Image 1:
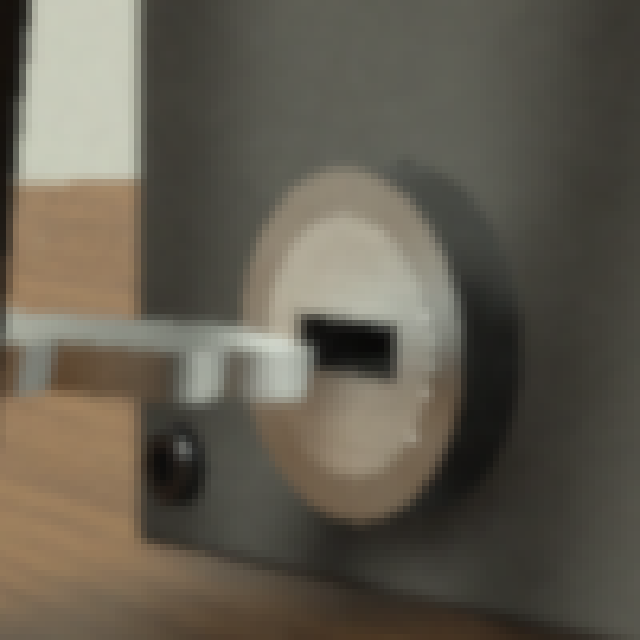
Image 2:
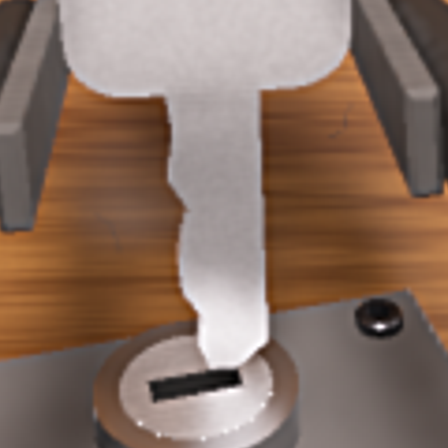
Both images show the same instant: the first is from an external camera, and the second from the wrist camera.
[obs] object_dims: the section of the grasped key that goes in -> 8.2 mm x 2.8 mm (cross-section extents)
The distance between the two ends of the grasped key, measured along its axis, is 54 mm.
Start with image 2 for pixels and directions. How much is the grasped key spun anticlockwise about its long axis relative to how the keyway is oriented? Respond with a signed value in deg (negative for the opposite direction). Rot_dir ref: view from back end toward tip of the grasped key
-9
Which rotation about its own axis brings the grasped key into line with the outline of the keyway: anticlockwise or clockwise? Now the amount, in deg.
anticlockwise, 9°
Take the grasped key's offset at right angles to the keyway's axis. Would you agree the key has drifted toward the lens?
No
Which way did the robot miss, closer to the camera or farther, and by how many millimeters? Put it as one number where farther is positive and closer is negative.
+2 mm
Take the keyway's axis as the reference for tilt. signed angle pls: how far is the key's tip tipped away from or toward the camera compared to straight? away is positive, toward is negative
+7°
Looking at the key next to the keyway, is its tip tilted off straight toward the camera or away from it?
Its tip is tilted off away from the camera.
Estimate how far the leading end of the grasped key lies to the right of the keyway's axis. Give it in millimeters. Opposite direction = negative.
+3
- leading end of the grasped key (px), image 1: x=295, y=369
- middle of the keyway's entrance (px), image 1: x=347, y=346
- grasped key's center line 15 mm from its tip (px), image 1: x=75, y=356
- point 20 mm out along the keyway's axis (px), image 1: x=46, y=374
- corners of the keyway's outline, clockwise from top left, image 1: x=299, y=311, x=397, y=324, x=396, y=381, x=298, y=366
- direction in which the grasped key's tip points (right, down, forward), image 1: [0.84, -0.02, 0.54]
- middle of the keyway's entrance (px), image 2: x=195, y=384
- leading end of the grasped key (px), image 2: x=223, y=356
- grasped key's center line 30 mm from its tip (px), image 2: x=209, y=83
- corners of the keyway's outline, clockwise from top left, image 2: x=147, y=381, x=236, y=365, x=244, y=386, x=152, y=403
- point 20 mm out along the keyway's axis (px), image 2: x=181, y=191
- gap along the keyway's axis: 1 mm
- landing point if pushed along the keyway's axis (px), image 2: x=224, y=368
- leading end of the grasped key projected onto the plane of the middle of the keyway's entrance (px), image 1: x=313, y=367
